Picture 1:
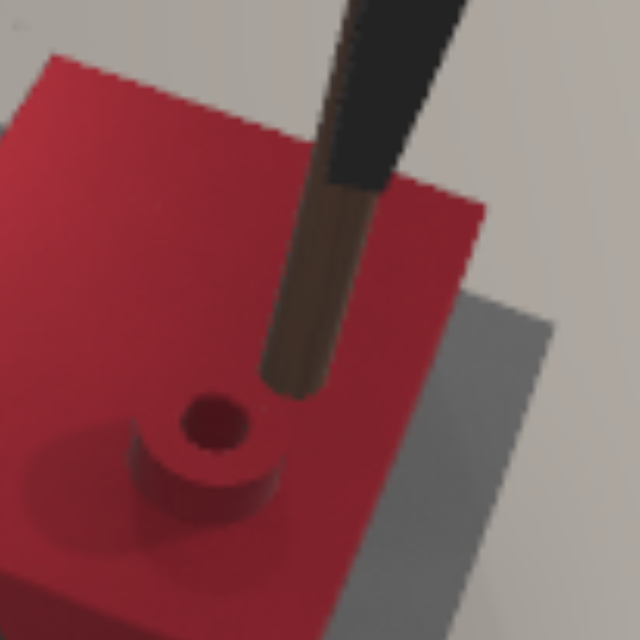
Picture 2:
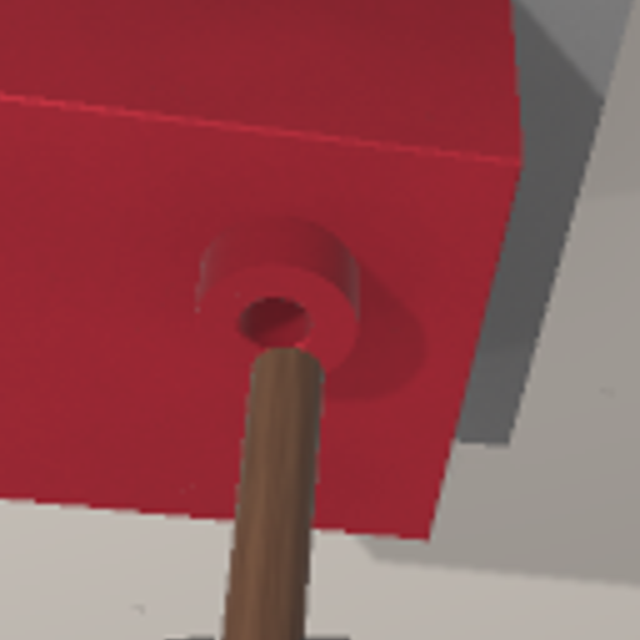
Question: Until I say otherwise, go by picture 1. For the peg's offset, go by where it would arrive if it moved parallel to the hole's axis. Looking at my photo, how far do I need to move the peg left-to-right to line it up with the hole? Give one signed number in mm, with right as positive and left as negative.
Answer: -5.6 mm
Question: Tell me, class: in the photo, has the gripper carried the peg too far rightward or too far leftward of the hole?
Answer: It has carried it too far rightward.
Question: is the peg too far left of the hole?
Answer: no
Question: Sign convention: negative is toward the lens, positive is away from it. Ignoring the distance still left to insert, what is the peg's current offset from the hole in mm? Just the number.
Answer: -1.6
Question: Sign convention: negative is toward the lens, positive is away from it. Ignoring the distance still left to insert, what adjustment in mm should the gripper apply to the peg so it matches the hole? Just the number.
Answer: 1.6
